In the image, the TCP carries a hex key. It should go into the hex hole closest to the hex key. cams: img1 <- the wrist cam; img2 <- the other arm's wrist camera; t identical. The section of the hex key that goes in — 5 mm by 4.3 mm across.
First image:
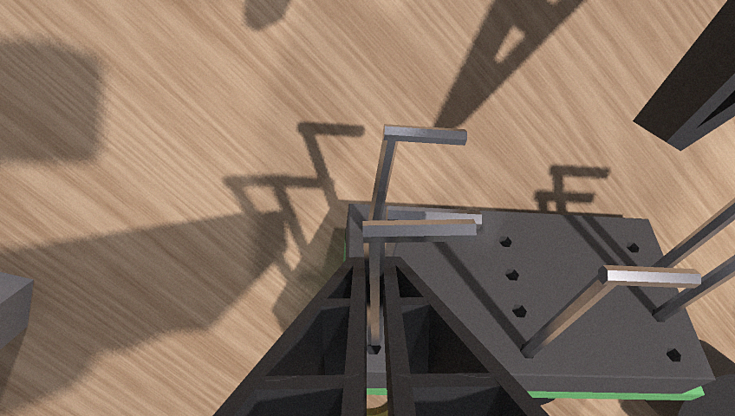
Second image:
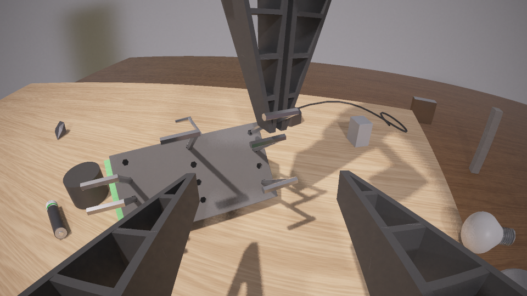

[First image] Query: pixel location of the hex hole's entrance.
(373, 347)
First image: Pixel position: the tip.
(375, 339)
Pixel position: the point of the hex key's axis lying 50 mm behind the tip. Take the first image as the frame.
(374, 263)
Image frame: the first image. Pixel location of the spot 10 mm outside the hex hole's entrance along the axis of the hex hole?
(376, 336)
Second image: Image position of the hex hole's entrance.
(250, 132)
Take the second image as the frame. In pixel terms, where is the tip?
(253, 131)
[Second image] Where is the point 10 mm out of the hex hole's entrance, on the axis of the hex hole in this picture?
(253, 130)
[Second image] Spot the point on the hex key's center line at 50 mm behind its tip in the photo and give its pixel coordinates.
(282, 117)
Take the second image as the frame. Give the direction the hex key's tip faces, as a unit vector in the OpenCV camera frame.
[-0.45, 0.15, 0.88]
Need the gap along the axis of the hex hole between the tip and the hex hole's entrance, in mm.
7.2 mm
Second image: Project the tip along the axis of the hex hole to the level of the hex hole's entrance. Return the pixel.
(250, 132)
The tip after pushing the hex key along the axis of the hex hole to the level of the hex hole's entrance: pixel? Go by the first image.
(372, 346)
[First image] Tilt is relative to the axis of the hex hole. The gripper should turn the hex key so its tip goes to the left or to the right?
So the tip goes to the left.
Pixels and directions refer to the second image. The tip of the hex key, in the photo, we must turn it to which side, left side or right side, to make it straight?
right
